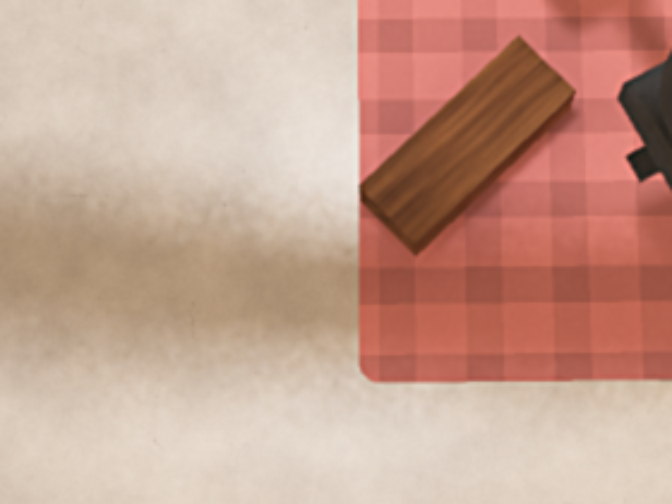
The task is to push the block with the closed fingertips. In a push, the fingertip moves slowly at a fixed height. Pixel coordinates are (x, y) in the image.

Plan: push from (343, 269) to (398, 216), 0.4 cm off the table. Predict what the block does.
It slides along with almost no turn.
